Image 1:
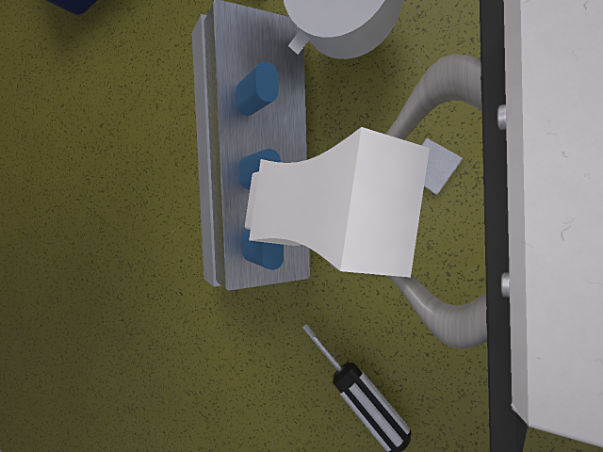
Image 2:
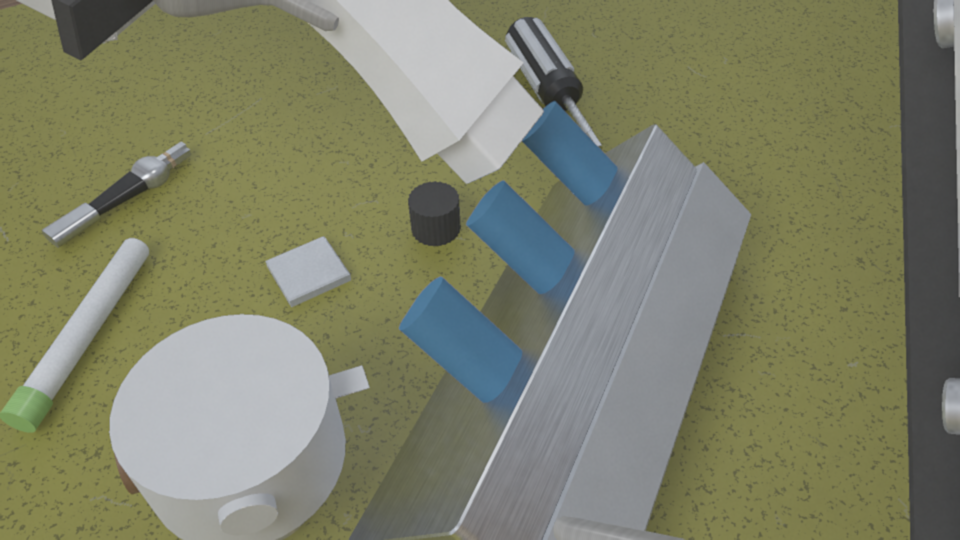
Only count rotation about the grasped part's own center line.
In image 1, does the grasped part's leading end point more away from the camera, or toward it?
Away
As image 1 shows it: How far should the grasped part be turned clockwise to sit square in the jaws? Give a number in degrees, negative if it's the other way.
-11
